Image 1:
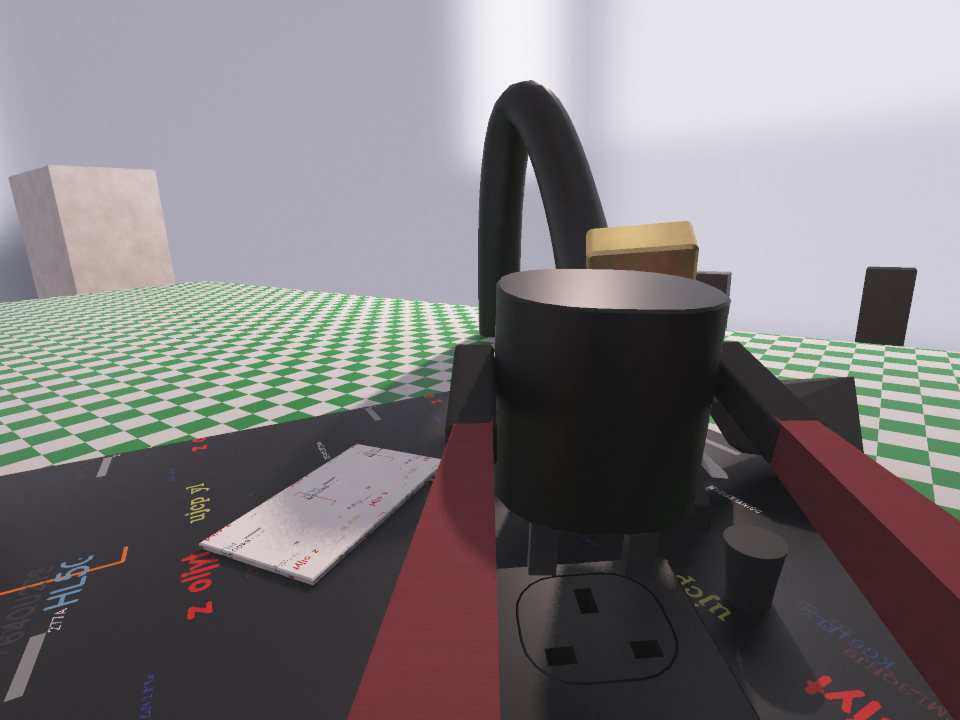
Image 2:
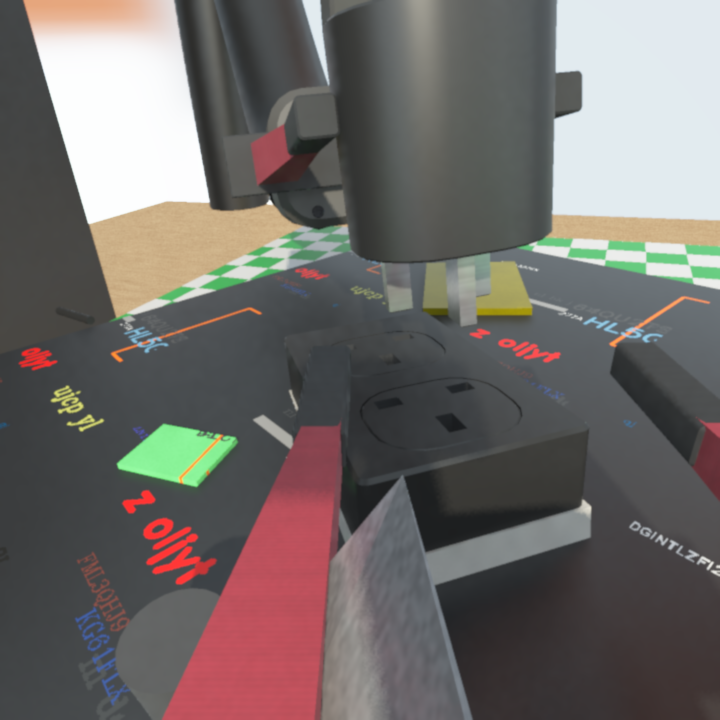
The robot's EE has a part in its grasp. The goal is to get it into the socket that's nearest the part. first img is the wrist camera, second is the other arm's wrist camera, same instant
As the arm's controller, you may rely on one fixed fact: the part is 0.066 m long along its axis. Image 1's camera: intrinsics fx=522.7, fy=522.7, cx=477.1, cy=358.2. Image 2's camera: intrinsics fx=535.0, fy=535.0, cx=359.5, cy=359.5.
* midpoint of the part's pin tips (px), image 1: [581, 544]
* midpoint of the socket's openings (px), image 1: [593, 622]
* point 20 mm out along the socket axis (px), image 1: [597, 562]
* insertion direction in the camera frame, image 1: [0.02, 0.94, 0.34]
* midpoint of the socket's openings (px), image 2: [438, 409]
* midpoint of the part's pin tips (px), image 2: [451, 312]
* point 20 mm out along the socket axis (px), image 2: [436, 340]
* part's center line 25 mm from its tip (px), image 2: [445, 212]
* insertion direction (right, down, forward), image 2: [0.08, 0.92, 0.39]
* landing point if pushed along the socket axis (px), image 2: [453, 405]
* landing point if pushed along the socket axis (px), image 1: [577, 625]

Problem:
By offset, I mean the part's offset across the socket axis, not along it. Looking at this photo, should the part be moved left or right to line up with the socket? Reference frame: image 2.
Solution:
It should be moved left.

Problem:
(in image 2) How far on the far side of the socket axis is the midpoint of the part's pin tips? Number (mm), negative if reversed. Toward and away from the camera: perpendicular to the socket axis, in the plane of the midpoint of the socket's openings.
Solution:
+2.6

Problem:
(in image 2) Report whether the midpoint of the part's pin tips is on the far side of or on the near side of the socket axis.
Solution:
far side

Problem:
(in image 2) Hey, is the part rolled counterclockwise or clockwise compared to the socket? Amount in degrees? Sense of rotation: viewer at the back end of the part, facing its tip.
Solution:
4.8° clockwise

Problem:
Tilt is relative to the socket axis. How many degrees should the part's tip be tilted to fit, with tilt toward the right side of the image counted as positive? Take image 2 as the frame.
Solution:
-2.0°

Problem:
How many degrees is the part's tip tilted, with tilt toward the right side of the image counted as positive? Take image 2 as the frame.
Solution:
2.0°

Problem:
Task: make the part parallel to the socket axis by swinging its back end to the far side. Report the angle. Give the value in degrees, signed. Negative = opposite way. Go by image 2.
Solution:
+1.3

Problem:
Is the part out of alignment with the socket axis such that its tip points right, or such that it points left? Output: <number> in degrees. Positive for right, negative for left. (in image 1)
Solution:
-2.2

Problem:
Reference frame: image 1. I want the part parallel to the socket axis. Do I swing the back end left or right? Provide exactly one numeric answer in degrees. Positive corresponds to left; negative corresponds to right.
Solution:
+2.2
